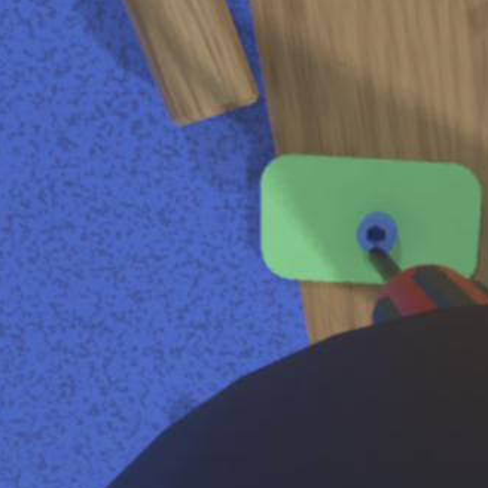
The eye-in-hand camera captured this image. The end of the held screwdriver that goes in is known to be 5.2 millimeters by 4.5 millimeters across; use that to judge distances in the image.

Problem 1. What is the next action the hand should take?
Tilt the held screwdriver's tail end 12.9 degrees left and 3.3 degrees down in the image, pivoting on its tip. Twist it 3.3 degrees clockwise, as seen from its tail end. Move the held screwdriver 0.44 cm up in the image. Then slide it straight in.
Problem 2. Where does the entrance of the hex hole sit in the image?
(376, 236)
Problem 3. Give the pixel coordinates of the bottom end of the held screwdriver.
(376, 254)
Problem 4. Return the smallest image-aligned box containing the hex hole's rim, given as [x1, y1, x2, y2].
[366, 226, 385, 245]
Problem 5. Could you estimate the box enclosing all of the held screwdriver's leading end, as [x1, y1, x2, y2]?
[368, 245, 384, 263]
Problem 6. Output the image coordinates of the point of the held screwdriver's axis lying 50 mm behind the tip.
(407, 293)
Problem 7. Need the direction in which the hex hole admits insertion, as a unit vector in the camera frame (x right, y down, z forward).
[0.00, -0.29, 0.96]
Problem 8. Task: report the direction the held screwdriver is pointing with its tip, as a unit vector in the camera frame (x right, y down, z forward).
[-0.22, -0.23, 0.95]
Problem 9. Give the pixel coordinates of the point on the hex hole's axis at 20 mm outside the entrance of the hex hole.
(369, 252)
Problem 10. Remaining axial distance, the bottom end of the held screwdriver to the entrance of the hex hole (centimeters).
Unclear from nearly end-on: roughly 0.00 to 2.40 cm. A look from the side would settle it.
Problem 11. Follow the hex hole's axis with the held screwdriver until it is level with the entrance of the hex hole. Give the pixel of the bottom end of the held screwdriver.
(377, 251)
